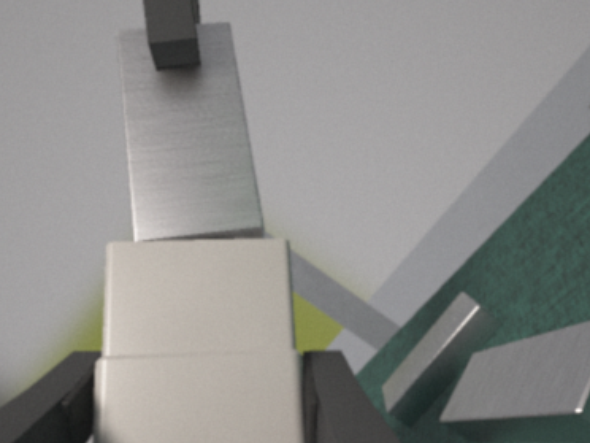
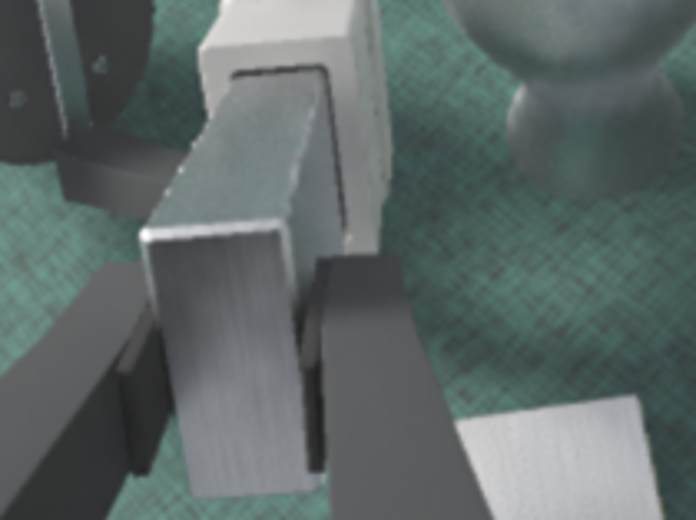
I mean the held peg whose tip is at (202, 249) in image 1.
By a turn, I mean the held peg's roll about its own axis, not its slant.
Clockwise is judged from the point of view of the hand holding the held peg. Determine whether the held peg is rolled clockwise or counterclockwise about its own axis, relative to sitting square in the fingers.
Counterclockwise
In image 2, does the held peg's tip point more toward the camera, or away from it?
Away
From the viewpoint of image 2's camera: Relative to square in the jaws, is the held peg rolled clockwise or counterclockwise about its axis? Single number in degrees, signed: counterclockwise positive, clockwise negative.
3
